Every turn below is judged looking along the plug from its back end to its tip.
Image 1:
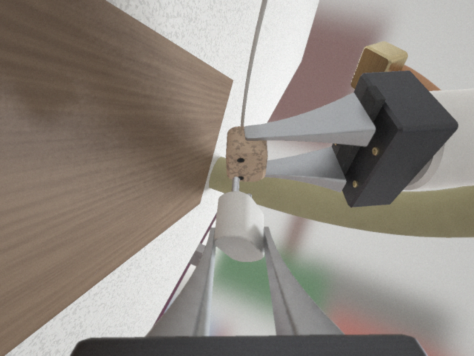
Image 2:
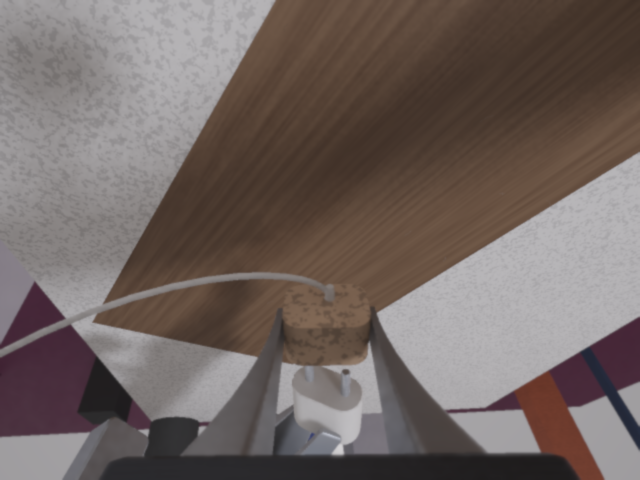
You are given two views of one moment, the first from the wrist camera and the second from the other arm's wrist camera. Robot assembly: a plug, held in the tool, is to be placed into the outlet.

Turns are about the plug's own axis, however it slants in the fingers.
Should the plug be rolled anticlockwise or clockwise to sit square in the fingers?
clockwise
